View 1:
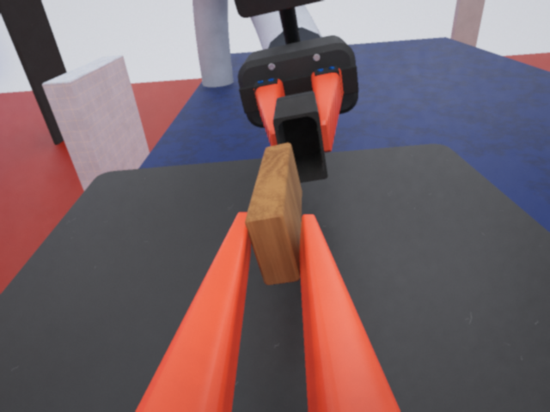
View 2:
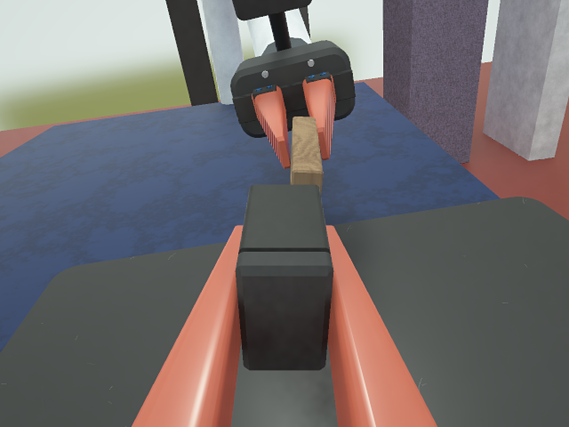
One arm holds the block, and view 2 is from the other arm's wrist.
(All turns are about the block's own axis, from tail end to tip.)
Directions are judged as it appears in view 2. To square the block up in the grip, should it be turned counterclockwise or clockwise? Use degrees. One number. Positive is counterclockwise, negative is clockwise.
15
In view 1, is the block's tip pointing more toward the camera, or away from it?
away
